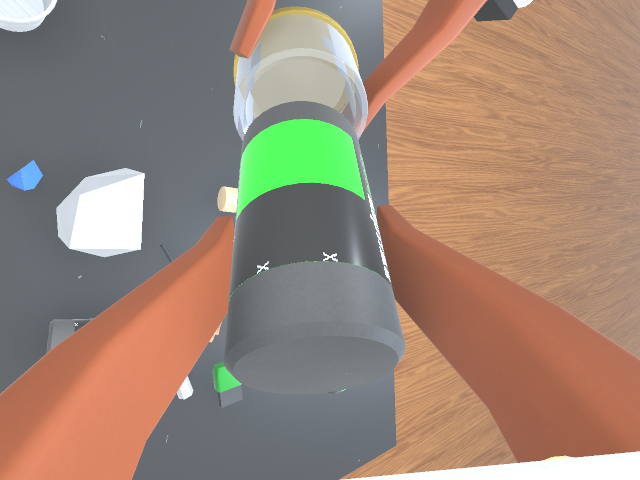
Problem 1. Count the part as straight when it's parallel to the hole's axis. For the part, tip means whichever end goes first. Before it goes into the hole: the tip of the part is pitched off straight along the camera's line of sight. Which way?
Toward the lens
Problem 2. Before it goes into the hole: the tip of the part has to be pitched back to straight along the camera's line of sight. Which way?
Away from the lens
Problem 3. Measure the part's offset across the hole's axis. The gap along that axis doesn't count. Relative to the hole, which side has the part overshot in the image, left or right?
Left
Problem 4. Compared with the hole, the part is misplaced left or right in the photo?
Left
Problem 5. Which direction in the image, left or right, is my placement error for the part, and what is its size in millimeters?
Left, 1.8 mm
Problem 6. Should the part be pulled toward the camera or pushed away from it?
pulled
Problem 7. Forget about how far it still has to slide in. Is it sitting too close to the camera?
No
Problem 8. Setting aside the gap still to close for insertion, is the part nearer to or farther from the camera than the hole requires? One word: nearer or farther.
farther
